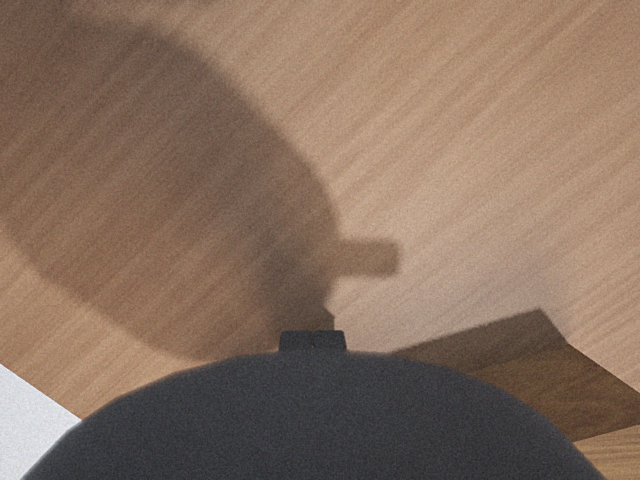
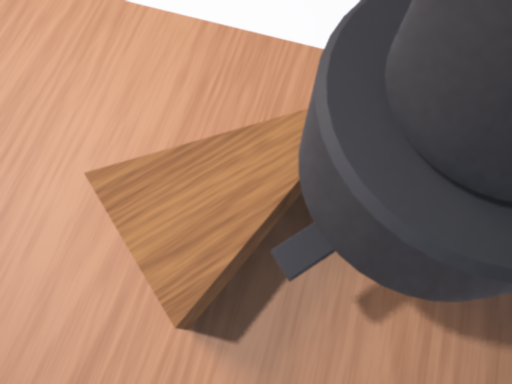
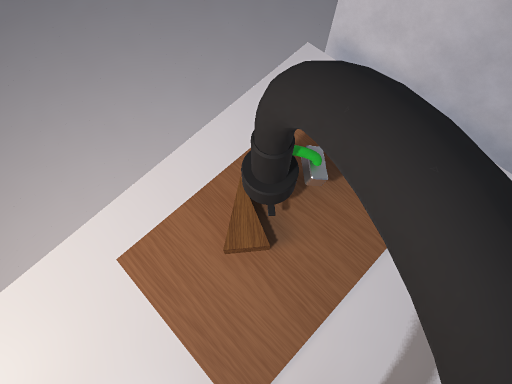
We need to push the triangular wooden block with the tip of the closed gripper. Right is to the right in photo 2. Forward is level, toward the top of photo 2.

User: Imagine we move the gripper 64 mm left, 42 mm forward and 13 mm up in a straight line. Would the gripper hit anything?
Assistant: Yes
